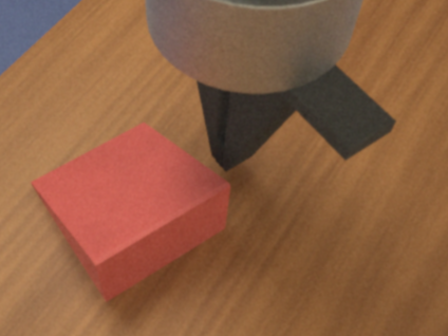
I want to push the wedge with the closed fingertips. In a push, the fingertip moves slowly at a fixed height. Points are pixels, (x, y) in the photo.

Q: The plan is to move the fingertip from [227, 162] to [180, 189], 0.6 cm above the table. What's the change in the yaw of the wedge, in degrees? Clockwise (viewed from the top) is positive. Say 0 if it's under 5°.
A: 0

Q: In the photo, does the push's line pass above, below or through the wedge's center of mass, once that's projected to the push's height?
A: Through it

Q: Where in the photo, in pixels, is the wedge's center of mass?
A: [135, 208]

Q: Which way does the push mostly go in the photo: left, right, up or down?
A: left
